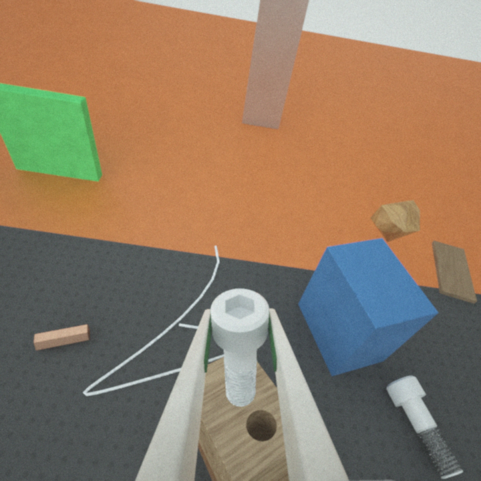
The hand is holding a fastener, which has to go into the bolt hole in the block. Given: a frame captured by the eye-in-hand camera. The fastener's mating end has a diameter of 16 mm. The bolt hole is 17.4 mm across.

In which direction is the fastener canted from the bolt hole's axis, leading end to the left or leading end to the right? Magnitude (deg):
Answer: 0.0°
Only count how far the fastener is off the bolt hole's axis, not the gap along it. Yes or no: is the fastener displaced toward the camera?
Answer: No
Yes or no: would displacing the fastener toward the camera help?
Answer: Yes
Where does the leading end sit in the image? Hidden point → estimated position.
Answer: (240, 392)
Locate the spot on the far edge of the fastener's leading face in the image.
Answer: (241, 380)
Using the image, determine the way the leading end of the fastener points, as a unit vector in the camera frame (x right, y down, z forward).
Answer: [0.01, 0.82, 0.57]
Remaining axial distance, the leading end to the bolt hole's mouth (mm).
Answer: 25.0 mm
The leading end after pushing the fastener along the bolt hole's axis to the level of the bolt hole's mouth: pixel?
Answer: (241, 417)
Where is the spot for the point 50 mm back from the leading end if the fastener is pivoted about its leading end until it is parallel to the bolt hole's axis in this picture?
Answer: (240, 330)
